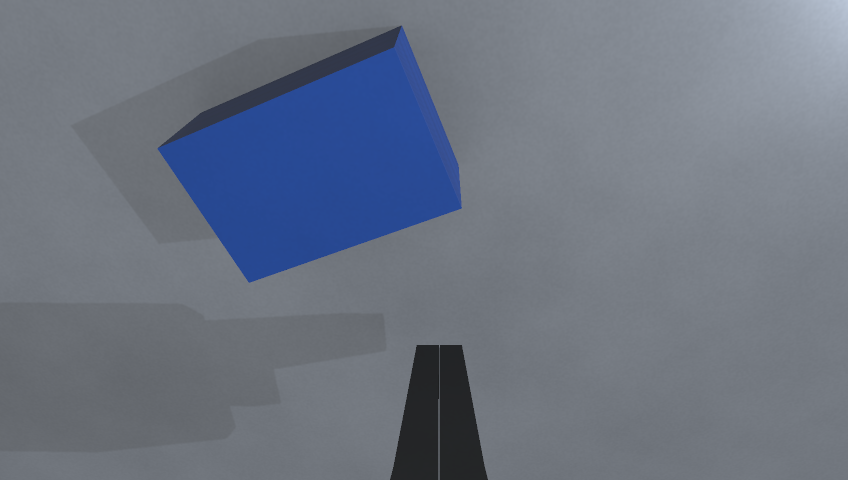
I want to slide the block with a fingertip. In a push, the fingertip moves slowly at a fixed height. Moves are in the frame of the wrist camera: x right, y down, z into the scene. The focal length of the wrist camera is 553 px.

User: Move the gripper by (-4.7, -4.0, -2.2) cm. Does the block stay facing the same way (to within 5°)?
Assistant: No.
